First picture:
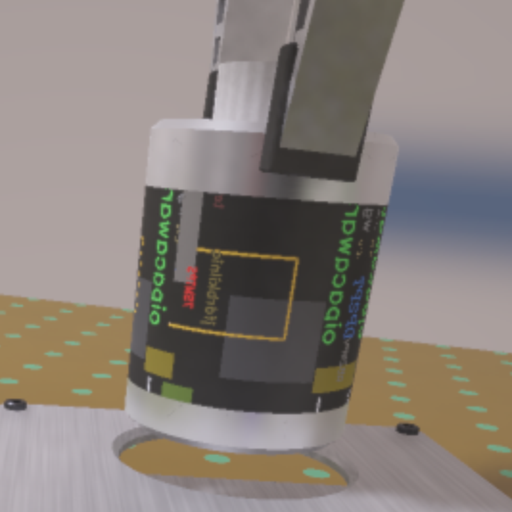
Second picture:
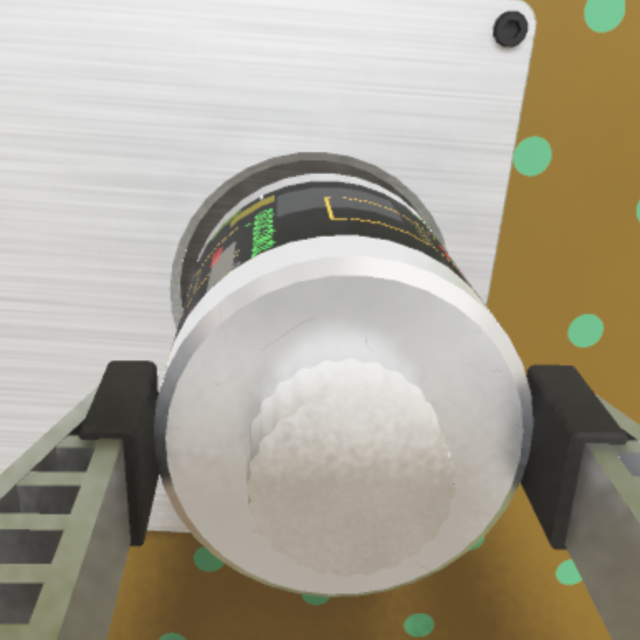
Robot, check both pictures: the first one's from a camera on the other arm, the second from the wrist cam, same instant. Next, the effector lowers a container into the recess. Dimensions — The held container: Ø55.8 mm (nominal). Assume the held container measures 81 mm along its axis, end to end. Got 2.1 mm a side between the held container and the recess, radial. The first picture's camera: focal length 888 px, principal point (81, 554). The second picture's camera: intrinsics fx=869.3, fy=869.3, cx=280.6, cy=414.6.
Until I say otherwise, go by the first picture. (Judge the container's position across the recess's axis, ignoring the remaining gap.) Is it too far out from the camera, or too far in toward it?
Too far out from the camera, 1 mm.

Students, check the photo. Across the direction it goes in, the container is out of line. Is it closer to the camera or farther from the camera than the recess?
Farther
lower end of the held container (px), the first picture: (231, 423)
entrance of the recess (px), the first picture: (233, 456)
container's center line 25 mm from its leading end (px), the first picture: (245, 325)
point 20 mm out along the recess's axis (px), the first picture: (244, 380)
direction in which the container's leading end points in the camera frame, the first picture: [-0.07, 0.91, 0.41]
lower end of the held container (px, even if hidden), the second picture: (319, 303)
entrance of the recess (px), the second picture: (311, 297)
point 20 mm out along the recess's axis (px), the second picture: (315, 326)
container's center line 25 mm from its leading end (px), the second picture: (326, 343)
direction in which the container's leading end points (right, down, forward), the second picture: [-0.01, -0.42, 0.91]
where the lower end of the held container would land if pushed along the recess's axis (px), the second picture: (317, 292)
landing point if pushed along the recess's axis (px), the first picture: (227, 454)

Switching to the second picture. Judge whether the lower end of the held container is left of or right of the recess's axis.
right
